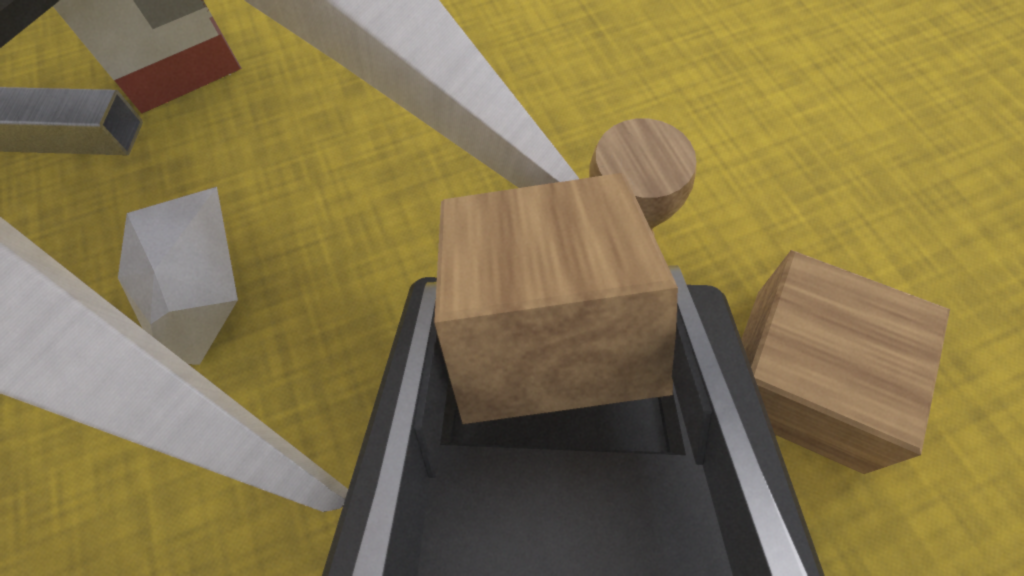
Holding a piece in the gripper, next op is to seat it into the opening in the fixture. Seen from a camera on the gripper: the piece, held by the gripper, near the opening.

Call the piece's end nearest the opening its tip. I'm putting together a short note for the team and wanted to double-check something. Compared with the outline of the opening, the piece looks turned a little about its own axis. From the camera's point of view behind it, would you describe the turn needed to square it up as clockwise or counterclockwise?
Clockwise
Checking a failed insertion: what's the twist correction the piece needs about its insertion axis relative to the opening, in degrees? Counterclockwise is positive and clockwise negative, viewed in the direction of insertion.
-7.1°
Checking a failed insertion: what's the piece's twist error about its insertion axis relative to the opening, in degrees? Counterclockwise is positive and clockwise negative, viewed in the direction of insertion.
7.1°
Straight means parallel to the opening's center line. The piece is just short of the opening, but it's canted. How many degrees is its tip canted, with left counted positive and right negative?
-7.1°
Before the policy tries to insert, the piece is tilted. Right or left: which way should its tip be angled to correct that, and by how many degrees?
Left, 7.1 degrees
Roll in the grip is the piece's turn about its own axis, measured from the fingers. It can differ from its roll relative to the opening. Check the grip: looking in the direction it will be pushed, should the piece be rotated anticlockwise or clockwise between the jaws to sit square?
It should be rotated clockwise between the jaws.
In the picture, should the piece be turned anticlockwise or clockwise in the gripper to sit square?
clockwise
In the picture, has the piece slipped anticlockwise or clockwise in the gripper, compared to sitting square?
anticlockwise
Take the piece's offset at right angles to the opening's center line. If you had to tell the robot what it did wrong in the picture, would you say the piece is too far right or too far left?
I'd say it's too far left.
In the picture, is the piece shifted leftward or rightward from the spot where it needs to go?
It's shifted leftward.
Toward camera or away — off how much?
0.7 mm away from the camera.
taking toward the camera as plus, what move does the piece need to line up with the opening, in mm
+0.7 mm
